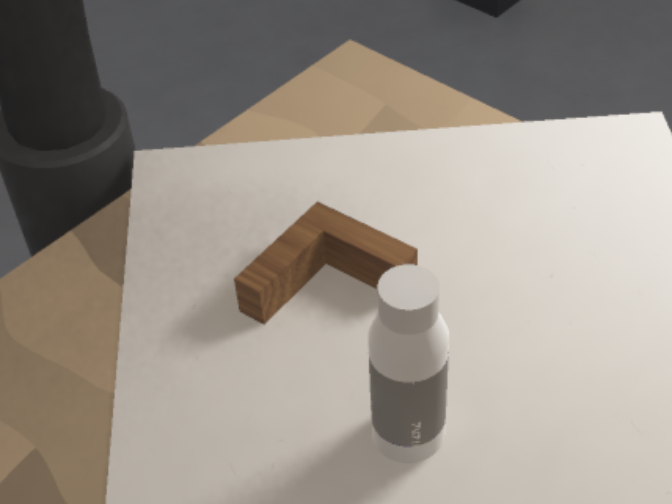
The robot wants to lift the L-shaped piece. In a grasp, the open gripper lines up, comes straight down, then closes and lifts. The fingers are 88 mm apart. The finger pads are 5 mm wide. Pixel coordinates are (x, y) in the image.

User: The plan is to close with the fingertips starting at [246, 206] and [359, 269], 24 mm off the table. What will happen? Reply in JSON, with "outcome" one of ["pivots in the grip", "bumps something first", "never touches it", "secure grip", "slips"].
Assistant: {"outcome": "secure grip"}
